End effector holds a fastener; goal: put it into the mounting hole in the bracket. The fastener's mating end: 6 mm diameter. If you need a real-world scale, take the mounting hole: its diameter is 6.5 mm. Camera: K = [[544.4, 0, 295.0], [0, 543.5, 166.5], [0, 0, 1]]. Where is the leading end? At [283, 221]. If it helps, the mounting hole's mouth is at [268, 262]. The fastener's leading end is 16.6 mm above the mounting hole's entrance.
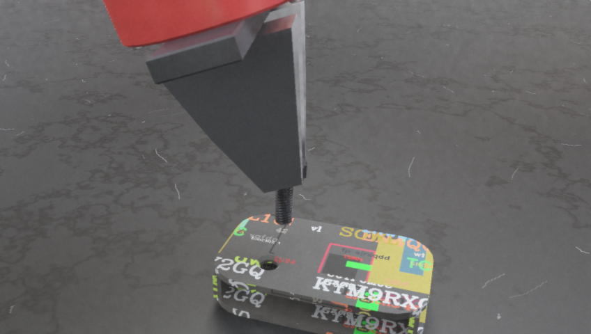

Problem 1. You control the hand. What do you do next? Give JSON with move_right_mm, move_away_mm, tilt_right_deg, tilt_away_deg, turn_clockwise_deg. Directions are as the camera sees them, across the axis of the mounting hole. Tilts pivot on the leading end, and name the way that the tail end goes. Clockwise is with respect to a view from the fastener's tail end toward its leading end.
{"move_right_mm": -5.0, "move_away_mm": -0.6, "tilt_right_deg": 0, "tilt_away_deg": -2, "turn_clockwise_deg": 0}
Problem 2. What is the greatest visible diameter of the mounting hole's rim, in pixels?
18
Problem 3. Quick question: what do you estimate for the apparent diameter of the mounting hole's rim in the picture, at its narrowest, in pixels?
11
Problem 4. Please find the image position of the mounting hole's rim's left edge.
[259, 262]
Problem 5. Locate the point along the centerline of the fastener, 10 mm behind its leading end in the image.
[284, 194]
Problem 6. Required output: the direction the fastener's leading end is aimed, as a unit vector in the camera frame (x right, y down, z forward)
[-0.03, 0.91, 0.42]
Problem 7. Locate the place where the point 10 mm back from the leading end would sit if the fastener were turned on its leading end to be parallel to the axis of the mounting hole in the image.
[283, 195]
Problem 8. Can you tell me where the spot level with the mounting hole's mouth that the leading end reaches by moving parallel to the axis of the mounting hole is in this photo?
[283, 261]
